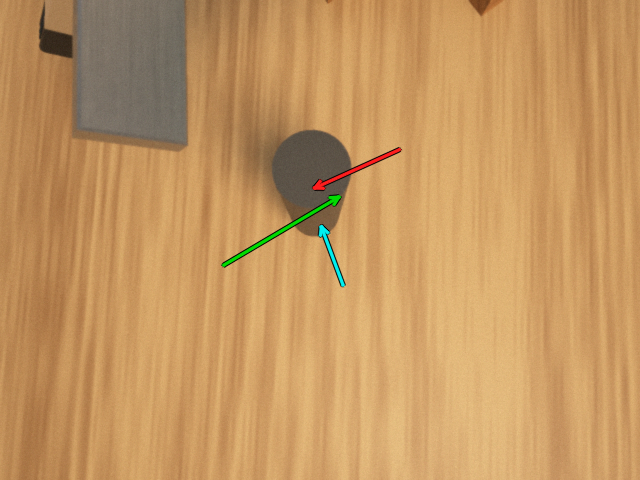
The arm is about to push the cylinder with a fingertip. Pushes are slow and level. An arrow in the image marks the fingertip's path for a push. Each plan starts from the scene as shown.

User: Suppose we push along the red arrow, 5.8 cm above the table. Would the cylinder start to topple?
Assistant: Yes

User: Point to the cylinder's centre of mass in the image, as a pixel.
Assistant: [313, 195]

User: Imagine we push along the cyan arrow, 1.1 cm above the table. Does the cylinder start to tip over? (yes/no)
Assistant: no
